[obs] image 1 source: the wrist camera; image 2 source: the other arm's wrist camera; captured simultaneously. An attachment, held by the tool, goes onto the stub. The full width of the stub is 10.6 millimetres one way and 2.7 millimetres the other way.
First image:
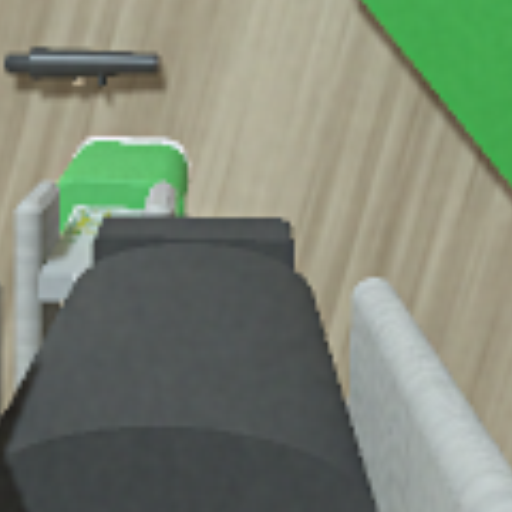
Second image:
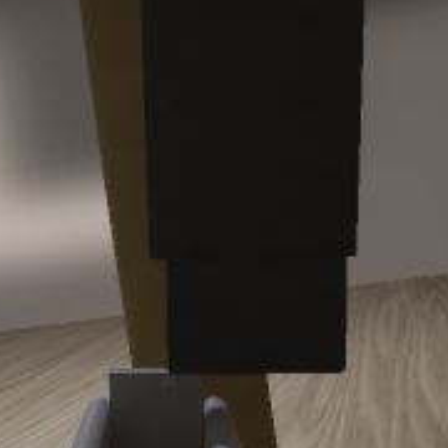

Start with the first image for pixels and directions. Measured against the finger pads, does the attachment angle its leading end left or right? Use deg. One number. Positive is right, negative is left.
2
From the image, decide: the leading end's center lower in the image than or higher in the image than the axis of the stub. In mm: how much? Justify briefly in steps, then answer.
Leading end at (195, 271), stub at (89, 289)
Gap along the axis ≈ 0.4 mm
Pushed straight on, it lands at (195, 270)
Its miss has a component of 19.2 px up in the image
Scale that way ≈ 9.46 px/mm
Offset = 19.2 / 9.46 = 2.0 mm
=> Higher, 2.0 mm
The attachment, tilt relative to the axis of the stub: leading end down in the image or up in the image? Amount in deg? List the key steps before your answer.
Leading end at (195, 271)
50 mm back along its center line: (179, 413)
If it were straight, that would be at (190, 404)
The difference has a component of 8.2 px down in the image
At about 13.37 px/mm, that's 8.2 / 13.37 = 0.6 mm
Its tail end leans asin(0.6 / 50) = 1° that way, so its leading end points up in the image
=> Up, 1°
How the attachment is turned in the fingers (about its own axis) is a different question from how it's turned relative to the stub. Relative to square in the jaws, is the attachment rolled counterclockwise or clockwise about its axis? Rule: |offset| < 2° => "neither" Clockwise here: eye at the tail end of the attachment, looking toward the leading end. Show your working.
Across its leading end, its midline runs from (101, 268) to (289, 273)
Square in the fingers, that would run from (101, 268) to (289, 273)
So it's rolled about 0°
=> neither
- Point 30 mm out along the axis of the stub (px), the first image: (63, 362)
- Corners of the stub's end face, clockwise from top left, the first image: (39, 274), (141, 279), (140, 304), (38, 299)
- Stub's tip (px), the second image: (156, 371)
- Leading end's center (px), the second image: (252, 364)
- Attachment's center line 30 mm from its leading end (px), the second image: (252, 95)
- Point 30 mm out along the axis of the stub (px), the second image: (156, 97)
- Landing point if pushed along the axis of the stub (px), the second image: (252, 367)
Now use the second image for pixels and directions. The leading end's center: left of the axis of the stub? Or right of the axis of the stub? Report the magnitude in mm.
Right, 10.9 mm
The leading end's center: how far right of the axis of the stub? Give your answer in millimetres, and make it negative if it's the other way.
10.9
